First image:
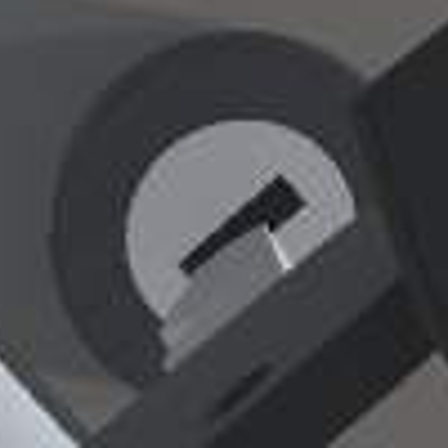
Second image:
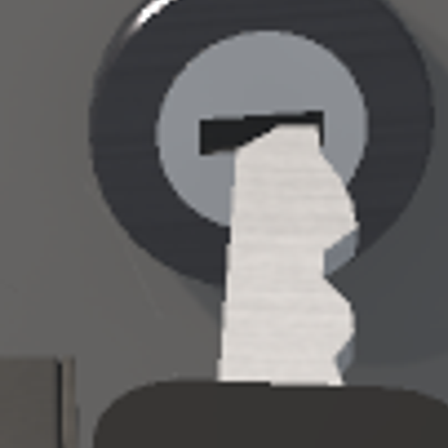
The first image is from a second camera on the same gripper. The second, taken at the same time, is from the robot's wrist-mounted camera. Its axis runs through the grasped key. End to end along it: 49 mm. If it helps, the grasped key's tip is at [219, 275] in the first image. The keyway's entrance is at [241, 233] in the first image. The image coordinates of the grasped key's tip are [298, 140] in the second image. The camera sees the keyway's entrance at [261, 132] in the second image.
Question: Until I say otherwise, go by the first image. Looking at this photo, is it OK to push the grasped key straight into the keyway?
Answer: No. Swing the grasped key's back end 15° away from the camera, pivoting on its tip. Twist it 3° counterclockwise, as seen from its back end. Move the grasped key 2.0 mm right and 1.1 mm toward the camera. Then guide it straight in.
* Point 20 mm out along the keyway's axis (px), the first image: [285, 381]
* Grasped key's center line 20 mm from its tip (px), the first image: [234, 331]
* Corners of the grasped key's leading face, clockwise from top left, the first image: [191, 273], [223, 247], [246, 277], [214, 304]
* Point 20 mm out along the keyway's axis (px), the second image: [287, 248]
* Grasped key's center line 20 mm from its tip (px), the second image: [289, 328]
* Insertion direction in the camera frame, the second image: [0.02, -0.52, 0.86]
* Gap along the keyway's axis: 2.3 mm
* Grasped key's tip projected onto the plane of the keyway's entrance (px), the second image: [295, 128]
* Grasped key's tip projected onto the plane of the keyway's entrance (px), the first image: [215, 260]
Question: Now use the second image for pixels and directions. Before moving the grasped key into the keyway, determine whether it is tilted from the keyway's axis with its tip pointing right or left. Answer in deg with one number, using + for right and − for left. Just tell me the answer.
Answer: 9
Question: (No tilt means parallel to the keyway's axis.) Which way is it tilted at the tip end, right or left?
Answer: right
